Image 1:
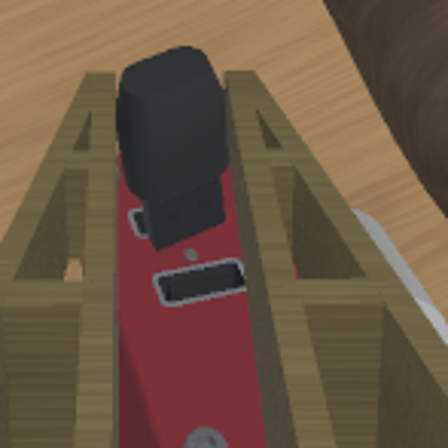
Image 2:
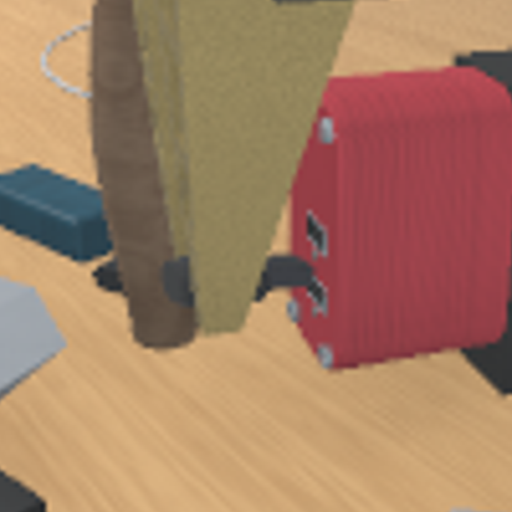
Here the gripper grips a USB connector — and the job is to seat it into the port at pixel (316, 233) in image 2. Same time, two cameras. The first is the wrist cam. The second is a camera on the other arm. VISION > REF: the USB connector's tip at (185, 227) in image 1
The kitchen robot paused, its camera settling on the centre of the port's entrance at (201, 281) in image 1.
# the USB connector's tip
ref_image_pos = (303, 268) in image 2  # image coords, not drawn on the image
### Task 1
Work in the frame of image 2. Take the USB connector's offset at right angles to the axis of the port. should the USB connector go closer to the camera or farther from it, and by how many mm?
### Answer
closer to the camera, 3.6 mm
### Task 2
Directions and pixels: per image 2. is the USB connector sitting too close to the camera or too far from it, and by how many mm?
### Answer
too far from the camera, 3.6 mm
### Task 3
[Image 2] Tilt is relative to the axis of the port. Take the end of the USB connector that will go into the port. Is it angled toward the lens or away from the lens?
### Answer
Away from the lens
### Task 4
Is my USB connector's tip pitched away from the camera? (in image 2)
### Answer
Yes.
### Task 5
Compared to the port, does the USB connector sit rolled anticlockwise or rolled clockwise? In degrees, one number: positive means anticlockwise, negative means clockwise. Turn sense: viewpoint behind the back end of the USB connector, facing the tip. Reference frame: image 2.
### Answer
8
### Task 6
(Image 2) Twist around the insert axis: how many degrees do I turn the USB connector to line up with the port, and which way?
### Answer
8°, clockwise
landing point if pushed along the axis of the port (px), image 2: (315, 266)
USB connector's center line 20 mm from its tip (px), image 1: (172, 128)
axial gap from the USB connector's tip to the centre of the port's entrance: 2.9 mm
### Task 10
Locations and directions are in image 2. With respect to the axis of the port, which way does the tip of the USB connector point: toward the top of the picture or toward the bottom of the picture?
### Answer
down
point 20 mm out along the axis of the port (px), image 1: (201, 168)
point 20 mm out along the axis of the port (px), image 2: (227, 245)
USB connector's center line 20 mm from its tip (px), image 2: (219, 278)
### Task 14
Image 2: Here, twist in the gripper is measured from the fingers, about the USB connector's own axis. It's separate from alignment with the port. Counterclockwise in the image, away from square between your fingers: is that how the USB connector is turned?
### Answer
Yes
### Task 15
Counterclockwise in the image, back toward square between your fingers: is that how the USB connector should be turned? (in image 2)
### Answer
No
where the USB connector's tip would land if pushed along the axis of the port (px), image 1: (185, 242)
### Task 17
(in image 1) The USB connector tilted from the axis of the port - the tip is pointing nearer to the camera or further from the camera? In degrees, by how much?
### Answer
further, 7 degrees
